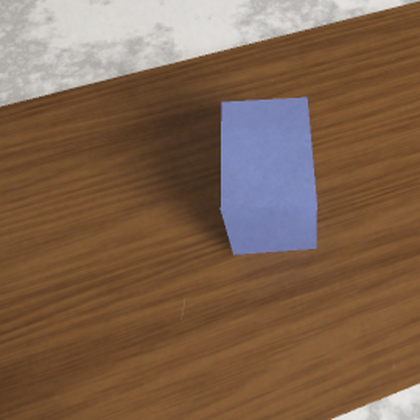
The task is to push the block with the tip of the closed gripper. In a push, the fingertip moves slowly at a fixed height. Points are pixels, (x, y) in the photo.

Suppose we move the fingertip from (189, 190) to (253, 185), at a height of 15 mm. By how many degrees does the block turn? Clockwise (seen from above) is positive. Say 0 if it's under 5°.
0

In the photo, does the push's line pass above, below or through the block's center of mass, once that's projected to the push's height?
Through it

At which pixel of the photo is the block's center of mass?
(270, 176)

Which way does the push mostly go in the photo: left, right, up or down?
right
